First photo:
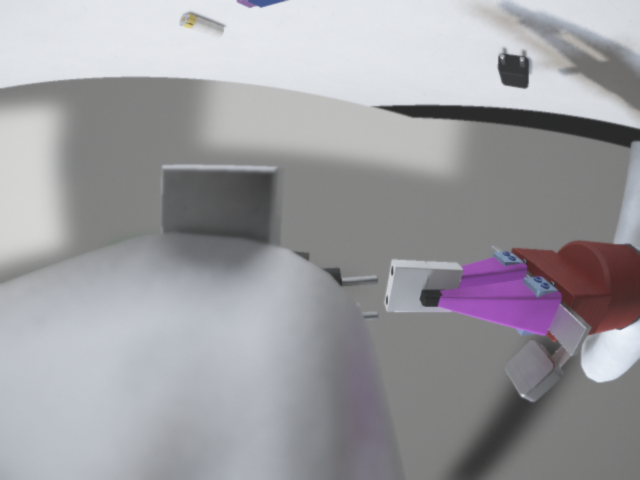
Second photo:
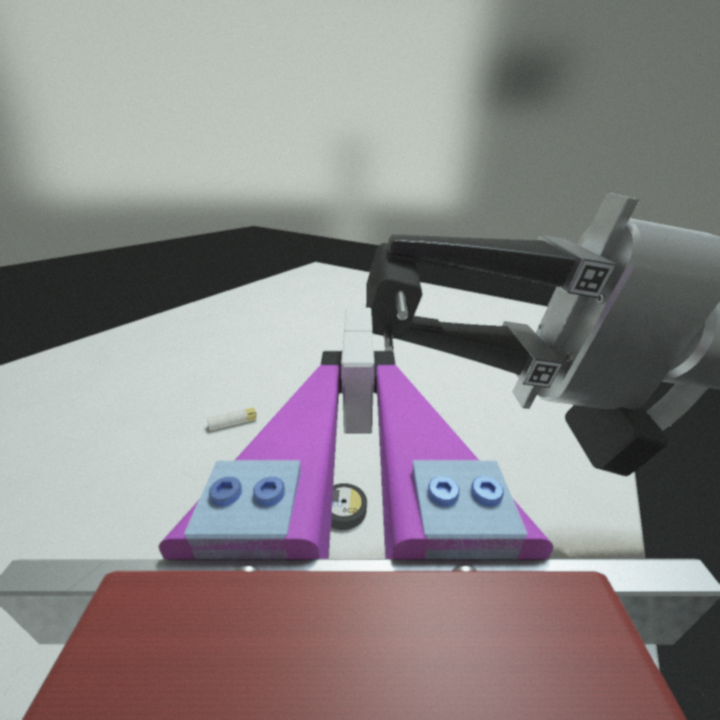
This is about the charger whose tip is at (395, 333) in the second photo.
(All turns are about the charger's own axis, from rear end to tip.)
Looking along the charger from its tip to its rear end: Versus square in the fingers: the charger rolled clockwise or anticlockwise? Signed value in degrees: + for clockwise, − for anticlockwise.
5
